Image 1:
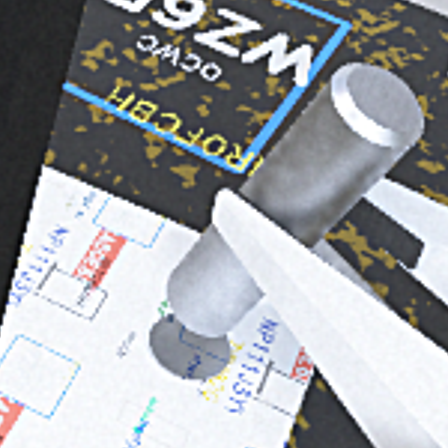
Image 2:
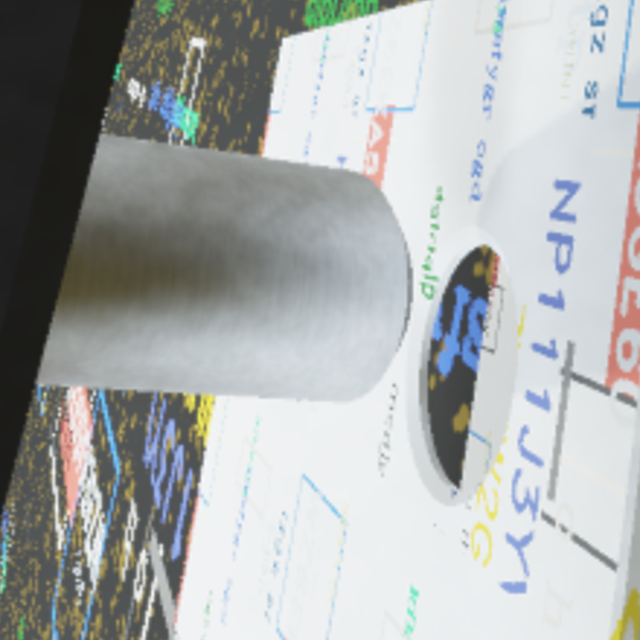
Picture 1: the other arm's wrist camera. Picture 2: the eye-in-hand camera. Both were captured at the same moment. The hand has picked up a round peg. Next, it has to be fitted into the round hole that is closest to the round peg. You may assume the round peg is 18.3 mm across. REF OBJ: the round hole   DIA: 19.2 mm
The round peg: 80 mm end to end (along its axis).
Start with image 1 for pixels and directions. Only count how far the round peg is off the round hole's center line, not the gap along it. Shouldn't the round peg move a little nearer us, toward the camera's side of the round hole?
Yes
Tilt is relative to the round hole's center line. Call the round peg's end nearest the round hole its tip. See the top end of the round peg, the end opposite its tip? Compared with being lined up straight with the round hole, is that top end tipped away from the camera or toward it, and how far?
Toward the camera, 7 degrees.
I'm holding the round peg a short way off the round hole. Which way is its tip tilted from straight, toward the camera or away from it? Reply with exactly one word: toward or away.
away
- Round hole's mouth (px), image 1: (190, 341)
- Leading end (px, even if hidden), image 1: (199, 302)
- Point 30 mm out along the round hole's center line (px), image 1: (214, 253)
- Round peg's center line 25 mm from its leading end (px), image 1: (247, 249)
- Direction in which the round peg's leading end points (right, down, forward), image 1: [-0.31, 0.65, 0.70]
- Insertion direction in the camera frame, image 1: [-0.09, 0.81, 0.58]
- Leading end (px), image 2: (359, 284)
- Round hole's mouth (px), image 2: (456, 360)
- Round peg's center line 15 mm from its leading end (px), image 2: (198, 267)
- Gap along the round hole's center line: 9 mm
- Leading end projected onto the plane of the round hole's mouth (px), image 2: (459, 305)
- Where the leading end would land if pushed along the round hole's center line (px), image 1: (193, 326)
